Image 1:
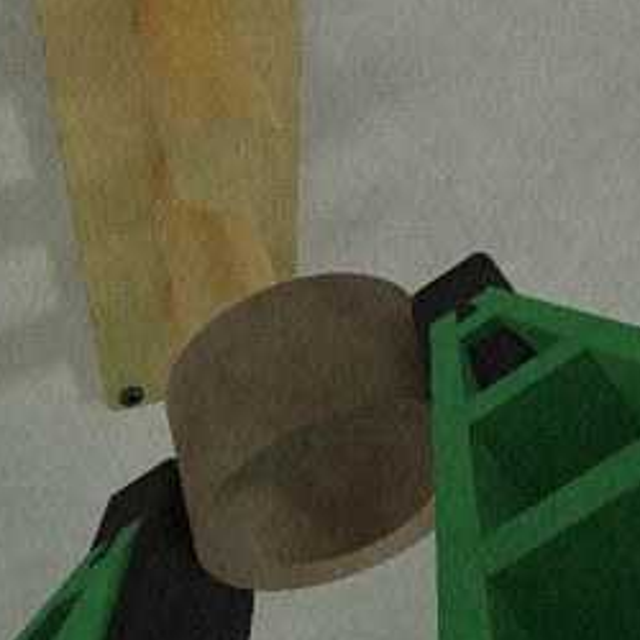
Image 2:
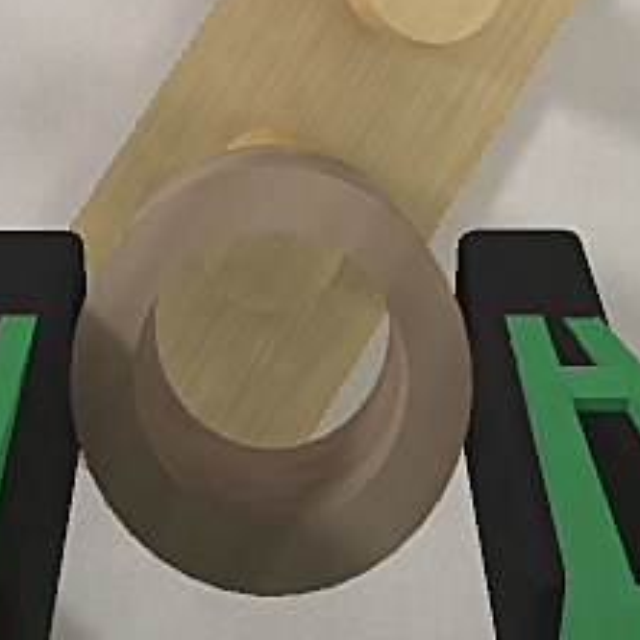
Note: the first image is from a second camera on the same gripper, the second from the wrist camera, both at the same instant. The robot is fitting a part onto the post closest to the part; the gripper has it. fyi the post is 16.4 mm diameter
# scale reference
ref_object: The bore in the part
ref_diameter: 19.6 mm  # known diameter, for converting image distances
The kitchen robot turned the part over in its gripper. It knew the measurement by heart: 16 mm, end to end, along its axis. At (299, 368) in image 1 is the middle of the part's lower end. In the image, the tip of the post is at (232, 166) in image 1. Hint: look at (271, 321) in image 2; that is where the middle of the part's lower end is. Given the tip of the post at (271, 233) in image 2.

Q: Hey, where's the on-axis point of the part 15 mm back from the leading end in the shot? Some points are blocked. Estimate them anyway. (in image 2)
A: (270, 372)

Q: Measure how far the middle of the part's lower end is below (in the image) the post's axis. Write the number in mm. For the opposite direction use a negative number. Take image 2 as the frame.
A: 1.4

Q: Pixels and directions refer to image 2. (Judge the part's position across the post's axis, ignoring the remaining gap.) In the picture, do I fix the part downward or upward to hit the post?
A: Fix it upward in the picture.

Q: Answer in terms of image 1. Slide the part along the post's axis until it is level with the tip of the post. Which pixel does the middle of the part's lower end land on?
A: (227, 160)

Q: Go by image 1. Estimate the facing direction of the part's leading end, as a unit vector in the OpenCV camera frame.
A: [-0.31, -0.56, 0.77]

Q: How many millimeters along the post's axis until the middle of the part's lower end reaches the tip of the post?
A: 34.9 mm

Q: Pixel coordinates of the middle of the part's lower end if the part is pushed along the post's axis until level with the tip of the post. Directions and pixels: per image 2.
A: (271, 246)

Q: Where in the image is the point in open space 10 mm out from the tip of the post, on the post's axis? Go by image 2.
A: (271, 249)

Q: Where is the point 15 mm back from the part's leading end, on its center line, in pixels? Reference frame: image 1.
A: (345, 496)

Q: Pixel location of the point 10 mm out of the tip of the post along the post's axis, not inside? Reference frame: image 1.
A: (250, 216)

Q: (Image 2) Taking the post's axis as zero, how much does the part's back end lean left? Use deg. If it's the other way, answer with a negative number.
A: 0
